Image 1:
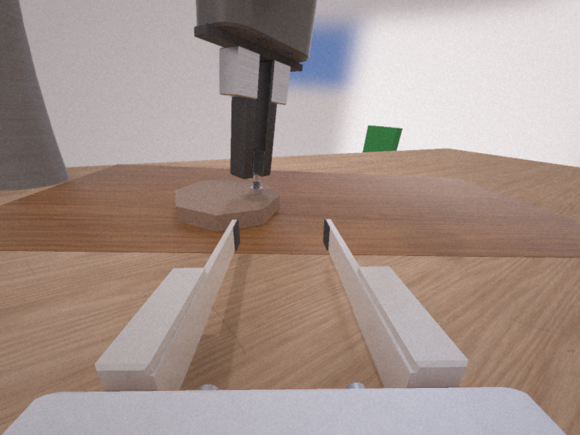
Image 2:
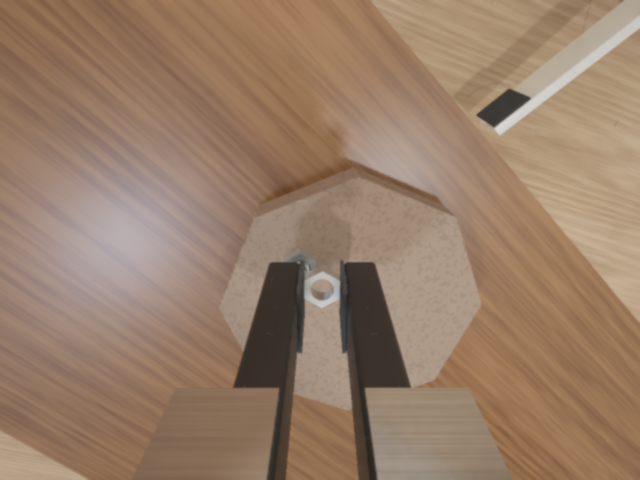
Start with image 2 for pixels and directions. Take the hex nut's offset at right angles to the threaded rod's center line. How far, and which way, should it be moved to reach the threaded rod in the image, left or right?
8 mm left
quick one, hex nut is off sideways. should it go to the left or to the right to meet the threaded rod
to the left
